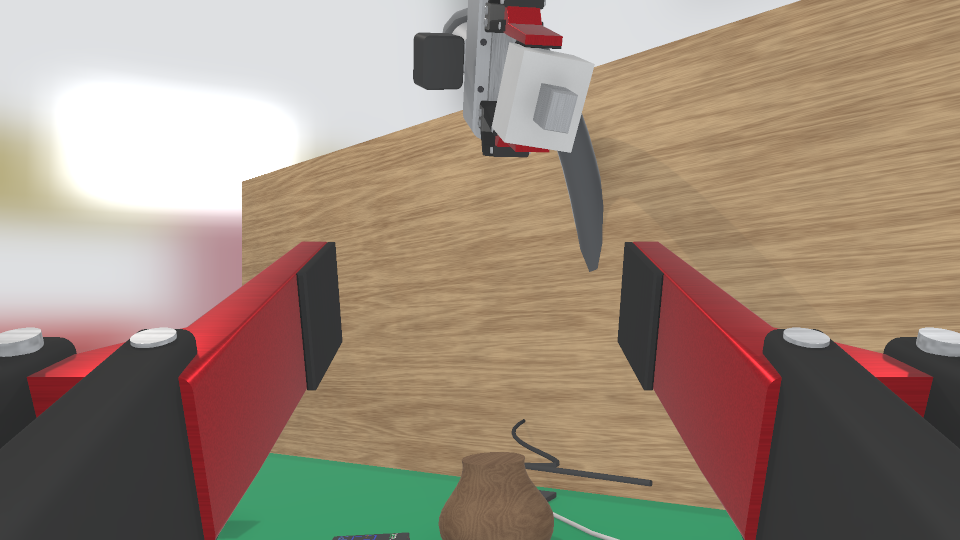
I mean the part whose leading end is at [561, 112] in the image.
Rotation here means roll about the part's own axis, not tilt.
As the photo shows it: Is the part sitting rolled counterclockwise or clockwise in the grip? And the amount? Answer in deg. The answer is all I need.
clockwise, 7.9°
